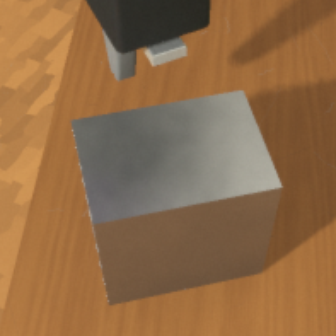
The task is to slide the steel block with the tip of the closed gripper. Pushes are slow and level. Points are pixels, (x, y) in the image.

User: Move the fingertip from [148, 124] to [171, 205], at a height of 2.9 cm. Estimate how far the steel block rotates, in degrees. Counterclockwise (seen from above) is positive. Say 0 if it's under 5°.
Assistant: 0
